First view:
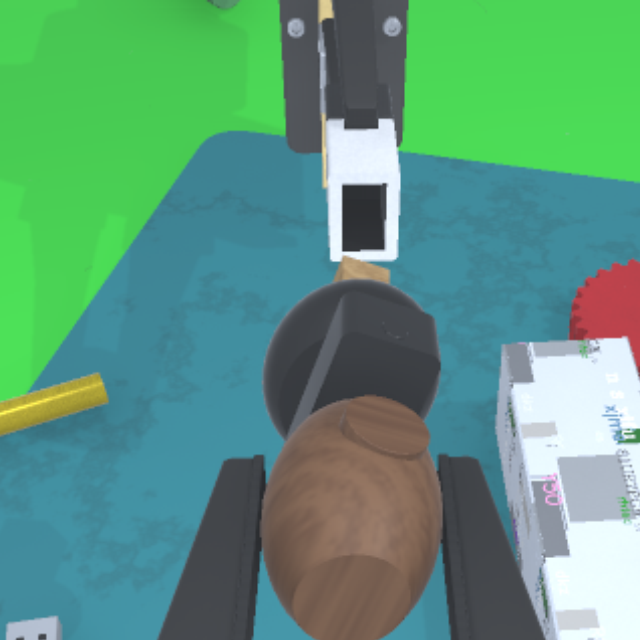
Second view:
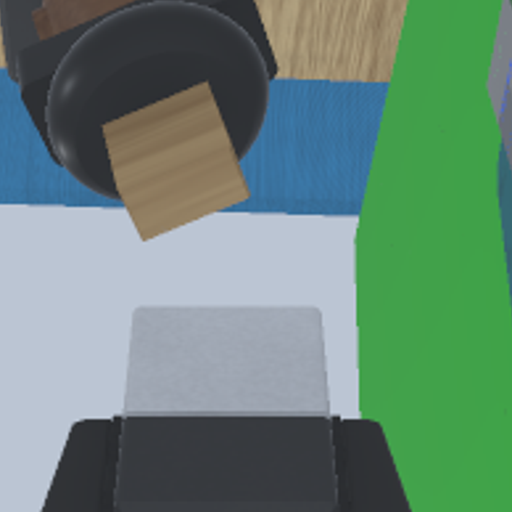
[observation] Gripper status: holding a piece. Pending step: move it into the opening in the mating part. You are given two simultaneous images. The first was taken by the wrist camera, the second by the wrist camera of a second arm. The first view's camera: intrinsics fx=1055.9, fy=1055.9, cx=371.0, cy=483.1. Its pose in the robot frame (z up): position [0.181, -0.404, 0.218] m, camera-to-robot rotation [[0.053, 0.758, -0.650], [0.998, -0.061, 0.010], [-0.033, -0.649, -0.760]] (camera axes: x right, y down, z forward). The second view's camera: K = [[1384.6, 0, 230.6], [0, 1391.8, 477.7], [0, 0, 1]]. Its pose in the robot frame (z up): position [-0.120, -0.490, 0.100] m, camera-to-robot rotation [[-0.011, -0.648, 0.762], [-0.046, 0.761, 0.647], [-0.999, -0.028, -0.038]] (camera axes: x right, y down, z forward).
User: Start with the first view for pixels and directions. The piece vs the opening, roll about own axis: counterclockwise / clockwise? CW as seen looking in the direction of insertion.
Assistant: Clockwise
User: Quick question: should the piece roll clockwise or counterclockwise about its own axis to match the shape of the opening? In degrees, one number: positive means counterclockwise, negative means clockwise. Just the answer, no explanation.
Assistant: 20
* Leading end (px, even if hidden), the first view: (351, 297)
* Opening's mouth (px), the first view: (364, 218)
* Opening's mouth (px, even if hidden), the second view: (227, 358)
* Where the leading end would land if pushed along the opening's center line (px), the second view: (179, 330)
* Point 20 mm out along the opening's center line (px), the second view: (227, 263)
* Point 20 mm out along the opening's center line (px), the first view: (369, 284)
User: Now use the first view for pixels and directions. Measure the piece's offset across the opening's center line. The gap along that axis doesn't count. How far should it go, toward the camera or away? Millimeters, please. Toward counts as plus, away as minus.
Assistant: -5.5 mm
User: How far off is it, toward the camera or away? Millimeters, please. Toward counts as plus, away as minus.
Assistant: +5.5 mm
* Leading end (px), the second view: (185, 195)
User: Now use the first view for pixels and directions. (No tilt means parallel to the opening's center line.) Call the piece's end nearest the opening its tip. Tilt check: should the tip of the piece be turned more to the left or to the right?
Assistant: left
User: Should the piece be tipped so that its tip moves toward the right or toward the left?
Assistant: Its tip should move toward the left.
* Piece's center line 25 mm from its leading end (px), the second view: (157, 102)
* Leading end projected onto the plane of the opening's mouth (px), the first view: (344, 195)
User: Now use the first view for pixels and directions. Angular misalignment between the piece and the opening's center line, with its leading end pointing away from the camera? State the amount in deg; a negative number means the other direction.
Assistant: 11
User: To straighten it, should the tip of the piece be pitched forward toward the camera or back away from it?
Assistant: The tip should be pitched forward toward the camera.
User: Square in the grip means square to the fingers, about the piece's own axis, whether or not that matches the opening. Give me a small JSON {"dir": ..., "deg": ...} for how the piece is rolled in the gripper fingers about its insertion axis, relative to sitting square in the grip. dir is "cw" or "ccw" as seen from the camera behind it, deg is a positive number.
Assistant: {"dir": "cw", "deg": 20}
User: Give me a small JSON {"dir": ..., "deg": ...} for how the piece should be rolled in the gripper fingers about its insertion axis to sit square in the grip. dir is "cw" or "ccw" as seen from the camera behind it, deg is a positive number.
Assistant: {"dir": "ccw", "deg": 20}
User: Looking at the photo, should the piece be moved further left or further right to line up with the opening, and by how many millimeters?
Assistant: Further right, 3.4 mm
